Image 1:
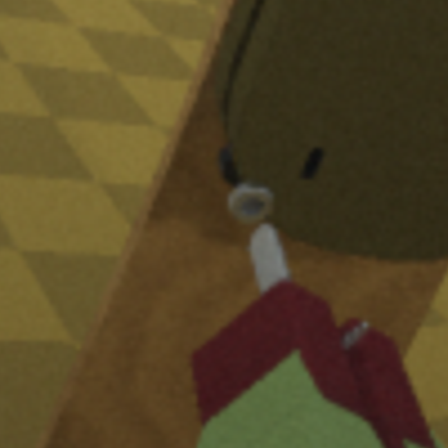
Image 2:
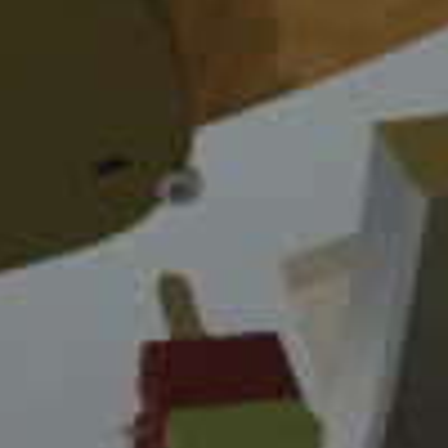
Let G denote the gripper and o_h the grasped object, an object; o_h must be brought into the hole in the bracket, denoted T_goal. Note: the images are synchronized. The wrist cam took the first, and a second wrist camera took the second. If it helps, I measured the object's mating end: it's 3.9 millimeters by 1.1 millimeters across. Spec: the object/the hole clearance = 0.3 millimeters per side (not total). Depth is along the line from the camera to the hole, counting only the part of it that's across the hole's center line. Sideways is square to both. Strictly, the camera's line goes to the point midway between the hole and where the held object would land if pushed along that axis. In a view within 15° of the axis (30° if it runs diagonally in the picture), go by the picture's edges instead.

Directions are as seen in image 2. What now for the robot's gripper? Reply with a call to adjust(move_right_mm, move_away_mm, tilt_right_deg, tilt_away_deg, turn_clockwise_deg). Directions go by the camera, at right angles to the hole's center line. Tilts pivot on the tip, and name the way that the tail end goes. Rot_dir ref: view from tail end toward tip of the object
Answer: adjust(-5.2, -7.2, -4, 2, -23)

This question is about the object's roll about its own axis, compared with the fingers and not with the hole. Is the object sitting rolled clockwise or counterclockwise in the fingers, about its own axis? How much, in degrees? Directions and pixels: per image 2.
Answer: Can't tell exactly from this view: somewhere between 12 deg clockwise and 26 deg counterclockwise. I'd look again from closer, or from another side.

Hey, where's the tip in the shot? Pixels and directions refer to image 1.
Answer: x=259, y=229

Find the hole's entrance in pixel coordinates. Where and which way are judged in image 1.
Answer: x=312, y=164

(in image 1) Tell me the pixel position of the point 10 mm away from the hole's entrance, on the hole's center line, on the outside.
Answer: x=329, y=201

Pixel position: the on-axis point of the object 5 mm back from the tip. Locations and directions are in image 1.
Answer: x=266, y=254

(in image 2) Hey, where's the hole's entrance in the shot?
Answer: x=111, y=166

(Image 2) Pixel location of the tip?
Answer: x=169, y=274

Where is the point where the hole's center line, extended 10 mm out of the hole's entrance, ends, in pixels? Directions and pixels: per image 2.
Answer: x=115, y=212

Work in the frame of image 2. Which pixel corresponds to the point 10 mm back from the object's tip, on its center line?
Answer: x=183, y=325

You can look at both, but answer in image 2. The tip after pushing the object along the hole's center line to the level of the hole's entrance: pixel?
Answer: x=159, y=206

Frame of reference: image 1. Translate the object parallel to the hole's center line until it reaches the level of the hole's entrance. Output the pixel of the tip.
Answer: x=241, y=173

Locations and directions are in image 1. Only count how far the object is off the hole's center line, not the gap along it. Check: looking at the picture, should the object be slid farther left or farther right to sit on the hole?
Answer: Farther right

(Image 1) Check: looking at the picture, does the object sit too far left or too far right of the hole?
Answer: Too far left
